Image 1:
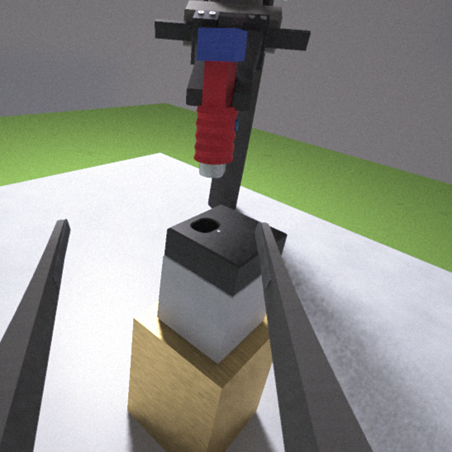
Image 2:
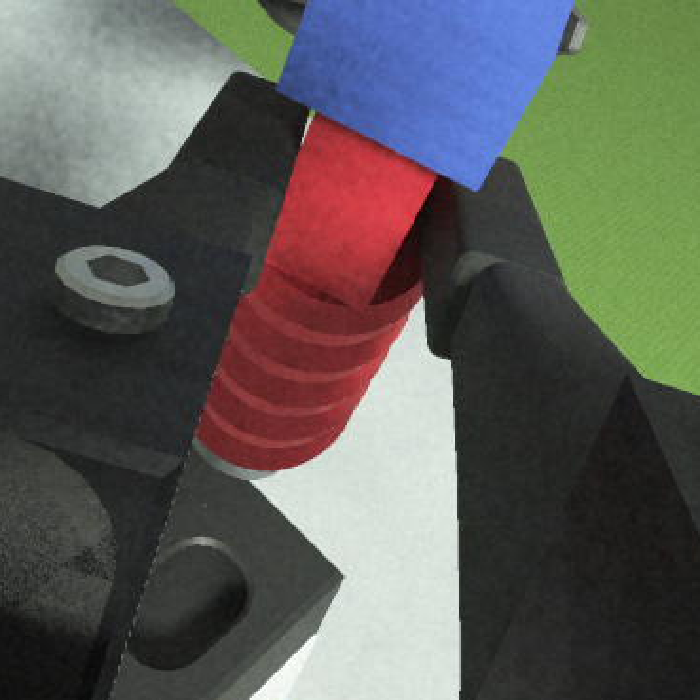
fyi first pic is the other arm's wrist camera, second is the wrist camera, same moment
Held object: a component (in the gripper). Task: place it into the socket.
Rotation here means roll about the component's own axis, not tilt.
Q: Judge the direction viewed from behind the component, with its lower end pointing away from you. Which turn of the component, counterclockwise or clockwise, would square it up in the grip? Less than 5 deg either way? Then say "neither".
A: Counterclockwise
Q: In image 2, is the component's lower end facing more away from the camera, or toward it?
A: Away
